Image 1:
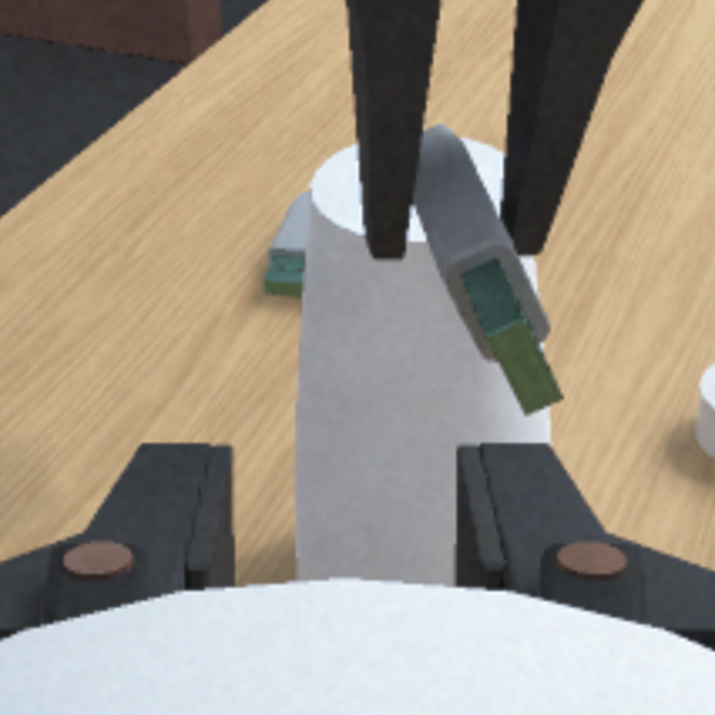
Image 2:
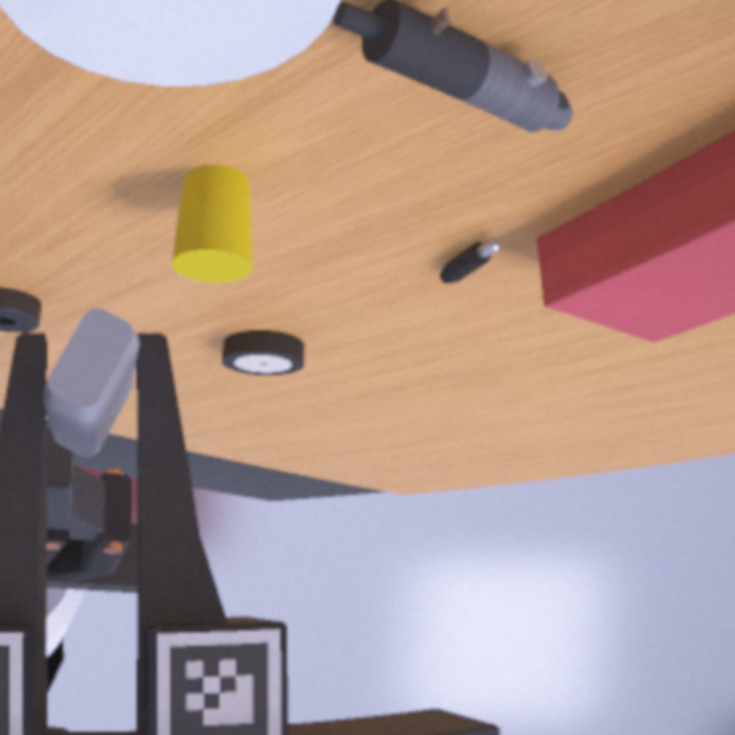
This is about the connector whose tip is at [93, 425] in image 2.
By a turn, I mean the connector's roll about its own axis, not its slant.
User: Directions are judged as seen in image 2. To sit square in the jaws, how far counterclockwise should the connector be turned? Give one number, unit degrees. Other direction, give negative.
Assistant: +28
